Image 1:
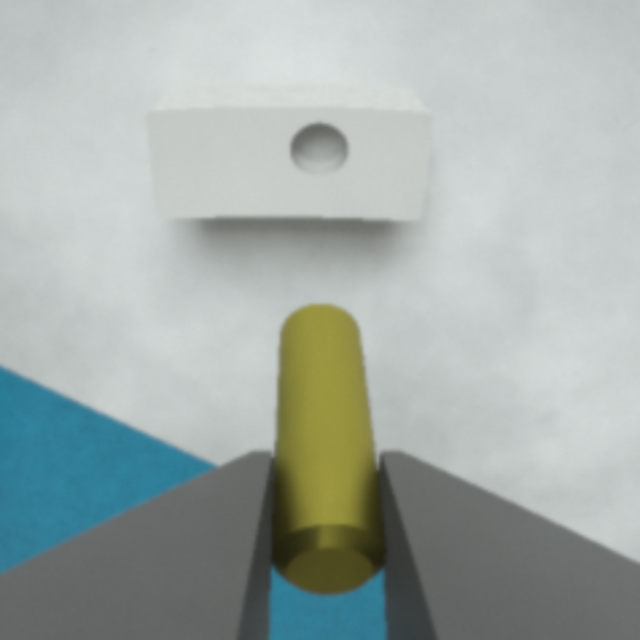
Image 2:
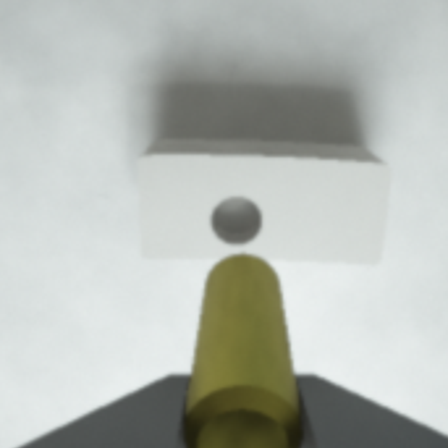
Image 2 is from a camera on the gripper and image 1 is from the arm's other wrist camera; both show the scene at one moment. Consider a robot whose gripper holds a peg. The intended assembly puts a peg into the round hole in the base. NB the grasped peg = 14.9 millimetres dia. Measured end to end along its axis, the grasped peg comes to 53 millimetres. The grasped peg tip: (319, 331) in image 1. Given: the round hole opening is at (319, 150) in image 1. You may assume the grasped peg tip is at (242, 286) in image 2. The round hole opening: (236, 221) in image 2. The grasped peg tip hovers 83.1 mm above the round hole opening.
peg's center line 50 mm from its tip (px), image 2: (242, 433)
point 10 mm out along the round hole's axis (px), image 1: (319, 160)

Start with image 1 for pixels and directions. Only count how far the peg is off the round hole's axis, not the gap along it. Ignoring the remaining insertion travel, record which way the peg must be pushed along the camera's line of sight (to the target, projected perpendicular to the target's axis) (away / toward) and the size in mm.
Toward, 9.9 mm

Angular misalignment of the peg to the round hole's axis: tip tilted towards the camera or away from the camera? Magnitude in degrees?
towards, 0.6 deg
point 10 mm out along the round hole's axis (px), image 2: (236, 229)
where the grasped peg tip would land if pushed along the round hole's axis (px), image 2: (237, 191)
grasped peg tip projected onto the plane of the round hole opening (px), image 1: (317, 181)
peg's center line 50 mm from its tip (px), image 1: (329, 553)
